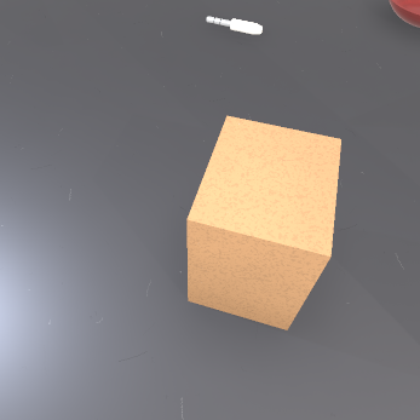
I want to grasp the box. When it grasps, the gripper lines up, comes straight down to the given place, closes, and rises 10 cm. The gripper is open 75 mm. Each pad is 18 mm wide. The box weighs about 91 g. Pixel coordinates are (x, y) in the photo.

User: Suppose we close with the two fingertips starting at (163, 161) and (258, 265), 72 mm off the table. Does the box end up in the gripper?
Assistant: No
